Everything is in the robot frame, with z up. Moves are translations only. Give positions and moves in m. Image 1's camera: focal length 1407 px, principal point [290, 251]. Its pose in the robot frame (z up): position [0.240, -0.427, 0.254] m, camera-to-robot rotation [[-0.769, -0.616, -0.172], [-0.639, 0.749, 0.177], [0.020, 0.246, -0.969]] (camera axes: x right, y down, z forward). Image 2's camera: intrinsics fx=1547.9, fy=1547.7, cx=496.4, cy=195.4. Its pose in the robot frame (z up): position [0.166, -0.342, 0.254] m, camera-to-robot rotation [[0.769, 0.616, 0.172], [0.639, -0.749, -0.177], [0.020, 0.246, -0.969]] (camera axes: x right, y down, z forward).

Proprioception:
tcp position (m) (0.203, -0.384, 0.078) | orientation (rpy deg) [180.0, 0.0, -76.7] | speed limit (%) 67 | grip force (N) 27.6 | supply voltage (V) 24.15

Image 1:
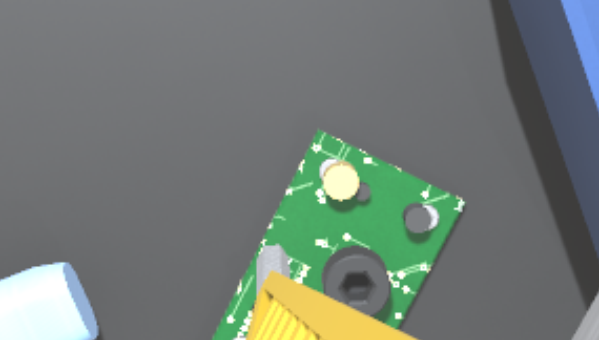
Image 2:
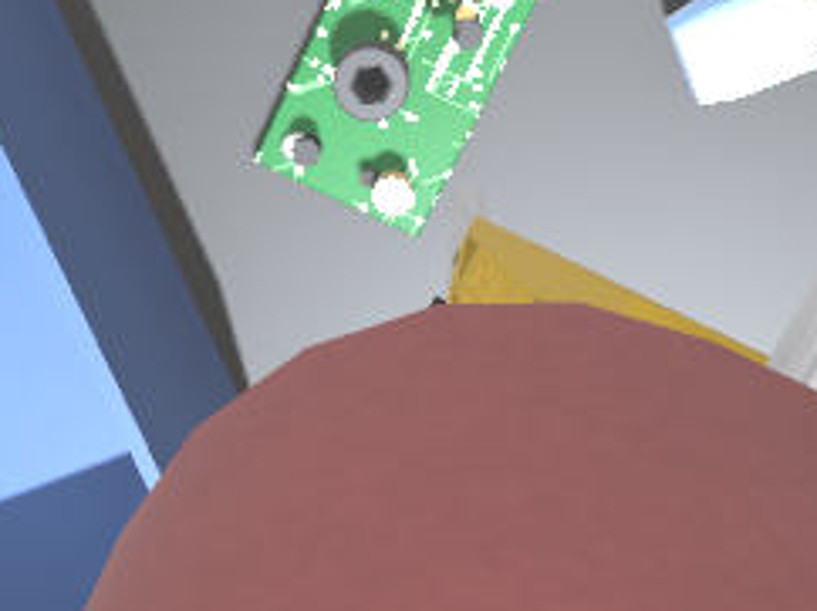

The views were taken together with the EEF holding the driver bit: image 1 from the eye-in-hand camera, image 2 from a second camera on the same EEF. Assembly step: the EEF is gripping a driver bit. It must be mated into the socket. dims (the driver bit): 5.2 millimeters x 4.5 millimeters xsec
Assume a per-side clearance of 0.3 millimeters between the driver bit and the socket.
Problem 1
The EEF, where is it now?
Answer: (0.203, -0.384, 0.078)
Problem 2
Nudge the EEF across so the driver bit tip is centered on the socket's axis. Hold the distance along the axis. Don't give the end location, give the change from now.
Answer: (-0.020, 0.000, 0.000)
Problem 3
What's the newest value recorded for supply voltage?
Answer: 24.15 V
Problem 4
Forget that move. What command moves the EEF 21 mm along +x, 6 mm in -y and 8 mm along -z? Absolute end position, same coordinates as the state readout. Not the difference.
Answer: (0.224, -0.390, 0.070)
